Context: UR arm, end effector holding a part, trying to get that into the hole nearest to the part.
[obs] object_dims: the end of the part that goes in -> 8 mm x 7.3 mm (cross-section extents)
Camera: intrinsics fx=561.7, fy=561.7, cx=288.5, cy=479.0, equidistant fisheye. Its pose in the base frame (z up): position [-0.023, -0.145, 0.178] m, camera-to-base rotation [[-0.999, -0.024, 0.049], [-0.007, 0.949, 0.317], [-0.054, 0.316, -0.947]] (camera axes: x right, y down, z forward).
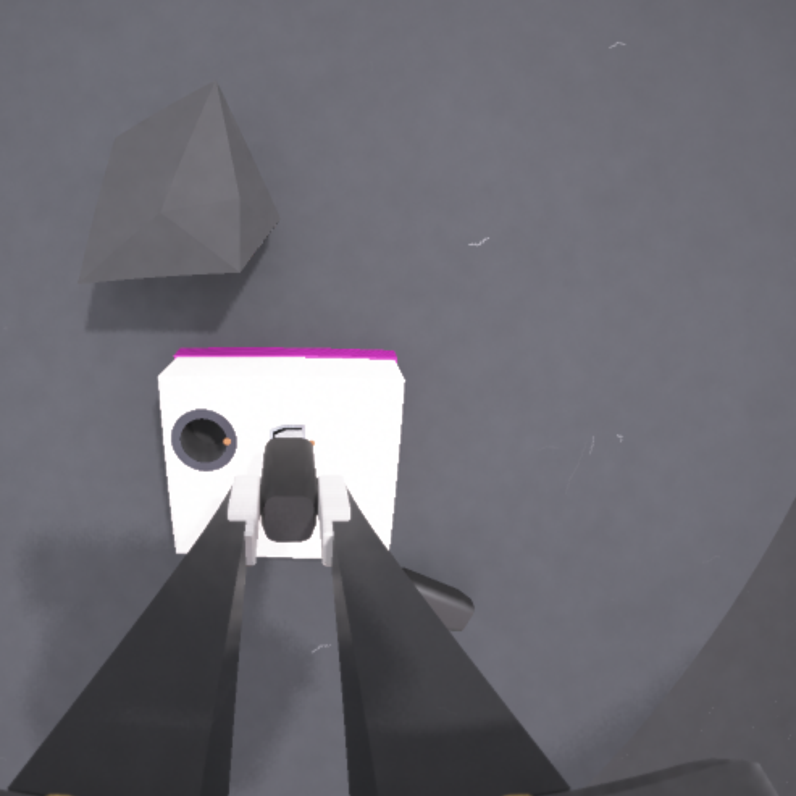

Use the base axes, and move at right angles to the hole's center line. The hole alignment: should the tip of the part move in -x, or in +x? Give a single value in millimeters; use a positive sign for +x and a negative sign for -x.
0.6

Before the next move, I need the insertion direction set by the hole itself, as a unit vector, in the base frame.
[0.00, -0.14, -0.99]

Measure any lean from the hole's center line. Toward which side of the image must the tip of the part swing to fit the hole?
Right

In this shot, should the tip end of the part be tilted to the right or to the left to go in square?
It should be tilted to the right.

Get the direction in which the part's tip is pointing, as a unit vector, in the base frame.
[0.05, -0.13, -0.99]
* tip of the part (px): [289, 443]
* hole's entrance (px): [287, 442]
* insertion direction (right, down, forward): [0.05, -0.44, 0.89]
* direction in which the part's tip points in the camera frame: [0.00, -0.44, 0.90]
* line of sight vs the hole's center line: 23°
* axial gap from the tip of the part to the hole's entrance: 1.4 mm
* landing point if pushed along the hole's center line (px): [289, 441]
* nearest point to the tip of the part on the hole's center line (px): [286, 444]
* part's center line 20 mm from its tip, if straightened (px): [284, 475]
